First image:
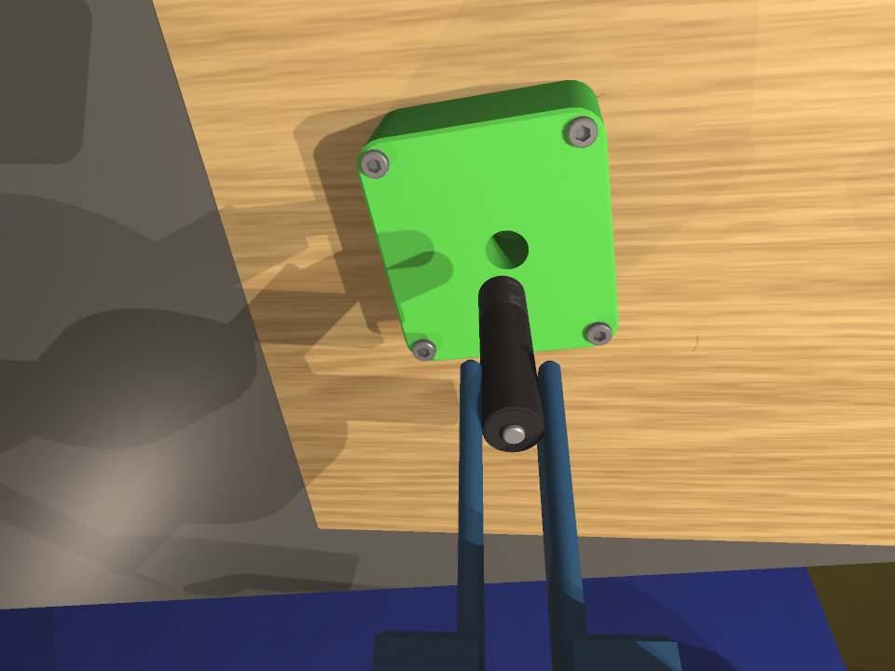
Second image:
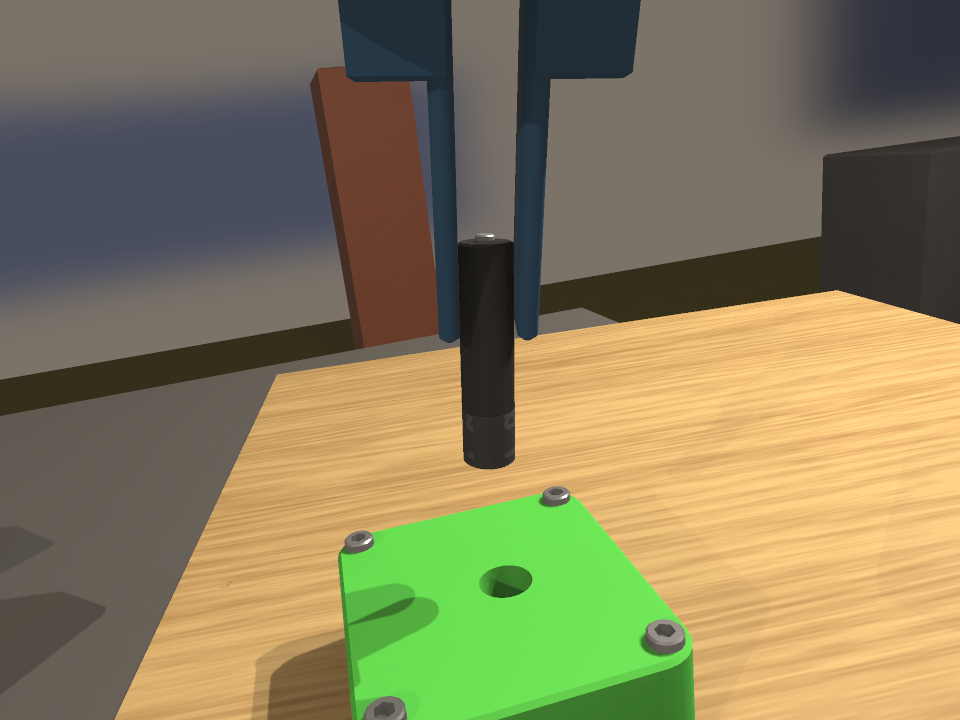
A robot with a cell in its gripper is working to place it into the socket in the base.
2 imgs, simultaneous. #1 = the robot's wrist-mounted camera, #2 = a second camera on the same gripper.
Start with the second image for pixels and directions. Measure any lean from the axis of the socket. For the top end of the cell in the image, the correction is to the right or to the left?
left
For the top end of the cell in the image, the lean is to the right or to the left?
right
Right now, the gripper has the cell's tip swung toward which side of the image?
Left
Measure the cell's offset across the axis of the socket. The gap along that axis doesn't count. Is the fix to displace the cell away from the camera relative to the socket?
No
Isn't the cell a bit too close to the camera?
No
